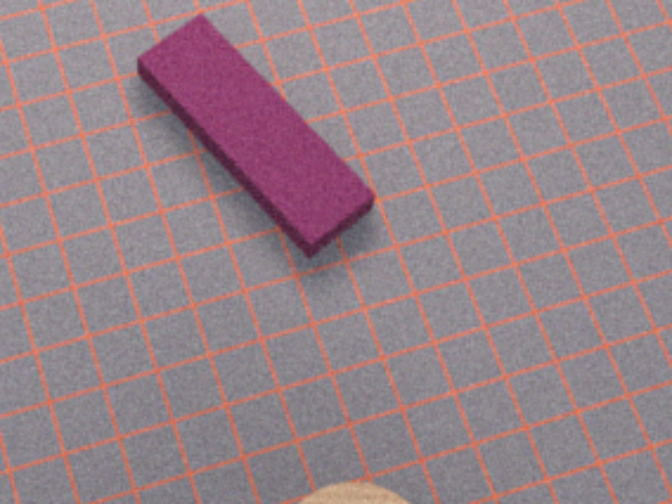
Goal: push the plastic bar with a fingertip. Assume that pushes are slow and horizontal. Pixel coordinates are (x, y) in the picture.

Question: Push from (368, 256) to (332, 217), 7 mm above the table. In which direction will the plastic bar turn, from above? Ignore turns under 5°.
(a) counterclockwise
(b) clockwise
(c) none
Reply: c
